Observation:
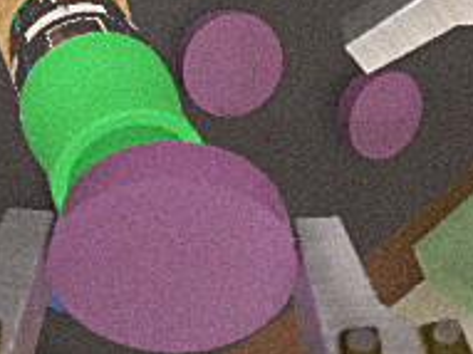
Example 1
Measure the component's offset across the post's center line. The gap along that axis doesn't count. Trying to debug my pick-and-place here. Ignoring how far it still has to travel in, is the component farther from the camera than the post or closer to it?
Closer
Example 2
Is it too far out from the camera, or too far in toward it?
Too far in toward the camera, 9 mm.
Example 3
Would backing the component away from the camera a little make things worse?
No
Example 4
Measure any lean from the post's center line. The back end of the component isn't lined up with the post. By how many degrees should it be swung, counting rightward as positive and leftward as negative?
+18°
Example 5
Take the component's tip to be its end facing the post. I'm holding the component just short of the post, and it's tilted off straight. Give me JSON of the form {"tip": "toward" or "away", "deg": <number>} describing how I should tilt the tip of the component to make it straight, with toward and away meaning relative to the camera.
{"tip": "toward", "deg": 7}
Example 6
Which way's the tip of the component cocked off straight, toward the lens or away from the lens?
Away
